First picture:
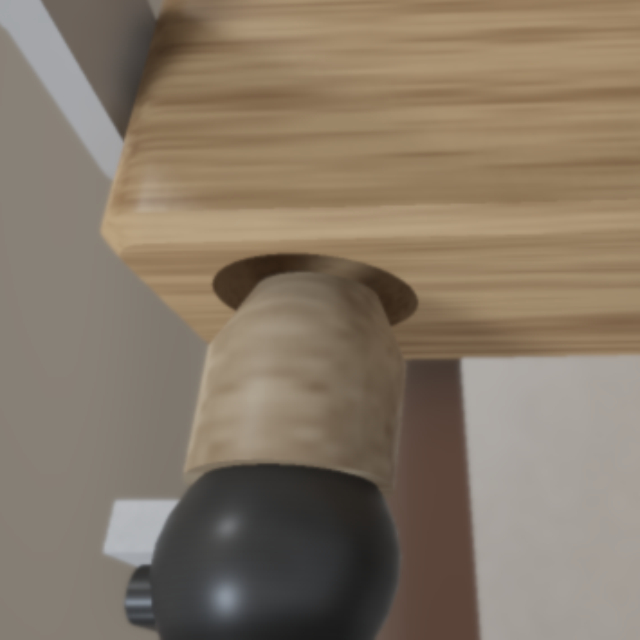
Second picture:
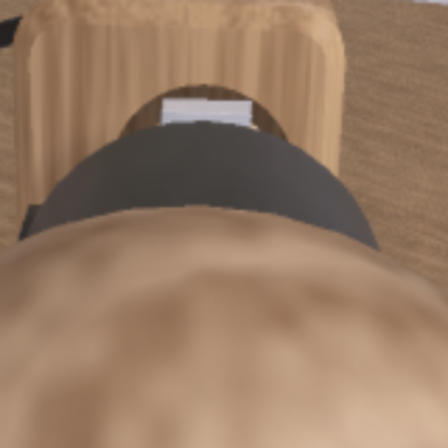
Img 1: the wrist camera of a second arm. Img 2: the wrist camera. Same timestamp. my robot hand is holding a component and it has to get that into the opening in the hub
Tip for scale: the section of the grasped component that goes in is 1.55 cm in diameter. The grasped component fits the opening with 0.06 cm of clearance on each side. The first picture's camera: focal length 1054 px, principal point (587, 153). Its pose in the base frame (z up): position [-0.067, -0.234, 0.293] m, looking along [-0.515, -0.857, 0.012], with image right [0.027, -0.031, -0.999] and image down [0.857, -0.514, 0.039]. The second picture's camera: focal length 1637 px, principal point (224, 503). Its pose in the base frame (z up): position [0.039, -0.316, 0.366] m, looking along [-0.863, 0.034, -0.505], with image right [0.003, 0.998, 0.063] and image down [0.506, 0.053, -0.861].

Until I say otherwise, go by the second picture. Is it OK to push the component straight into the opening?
Yes. It's lined up and straight, so slide it straight in.
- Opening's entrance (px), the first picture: (317, 296)
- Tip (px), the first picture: (317, 297)
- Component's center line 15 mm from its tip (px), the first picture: (291, 482)
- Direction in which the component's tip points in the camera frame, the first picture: [0.00, -0.86, 0.51]
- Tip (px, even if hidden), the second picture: (205, 179)
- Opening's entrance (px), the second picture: (202, 177)
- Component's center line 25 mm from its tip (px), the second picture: (201, 279)
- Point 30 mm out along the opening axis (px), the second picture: (199, 301)
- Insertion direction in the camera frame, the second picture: [0.00, -0.48, 0.88]
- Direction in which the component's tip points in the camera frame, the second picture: [0.00, -0.48, 0.88]
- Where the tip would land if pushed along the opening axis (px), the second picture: (205, 179)
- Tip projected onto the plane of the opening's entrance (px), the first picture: (318, 295)
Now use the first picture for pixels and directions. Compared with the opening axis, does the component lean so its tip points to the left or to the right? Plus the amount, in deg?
0.1° left
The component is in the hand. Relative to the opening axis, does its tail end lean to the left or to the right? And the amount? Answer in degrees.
0.1° right
